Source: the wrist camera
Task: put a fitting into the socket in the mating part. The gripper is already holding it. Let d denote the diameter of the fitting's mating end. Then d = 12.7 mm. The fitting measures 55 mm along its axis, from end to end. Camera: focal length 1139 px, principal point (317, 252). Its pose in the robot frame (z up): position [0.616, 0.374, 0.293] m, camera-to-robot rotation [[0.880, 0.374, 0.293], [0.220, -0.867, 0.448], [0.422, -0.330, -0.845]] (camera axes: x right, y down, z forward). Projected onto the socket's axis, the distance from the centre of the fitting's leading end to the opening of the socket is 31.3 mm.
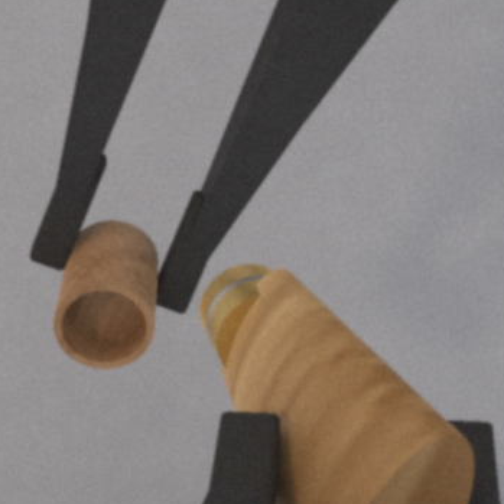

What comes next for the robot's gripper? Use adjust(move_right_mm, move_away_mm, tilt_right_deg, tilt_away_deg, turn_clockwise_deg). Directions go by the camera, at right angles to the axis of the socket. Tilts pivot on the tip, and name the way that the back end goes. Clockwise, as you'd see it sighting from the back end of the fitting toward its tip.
adjust(-20.8, 24.0, -13, 5, 0)
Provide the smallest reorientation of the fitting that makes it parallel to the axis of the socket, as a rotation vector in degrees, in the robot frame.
[9, -7, -8]
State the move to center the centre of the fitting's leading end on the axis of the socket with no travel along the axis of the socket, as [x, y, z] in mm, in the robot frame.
[-10.2, -18.8, -23.4]
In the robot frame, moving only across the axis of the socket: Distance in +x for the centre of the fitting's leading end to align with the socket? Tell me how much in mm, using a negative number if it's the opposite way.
-10.2
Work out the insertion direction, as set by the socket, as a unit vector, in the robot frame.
[0.00, 0.78, -0.63]
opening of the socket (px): (104, 327)
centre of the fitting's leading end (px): (243, 304)
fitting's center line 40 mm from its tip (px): (342, 466)
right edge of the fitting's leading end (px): (285, 301)
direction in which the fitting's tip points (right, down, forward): [-0.32, -0.40, 0.86]
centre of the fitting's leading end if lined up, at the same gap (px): (88, 440)
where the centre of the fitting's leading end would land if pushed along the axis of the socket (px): (236, 205)
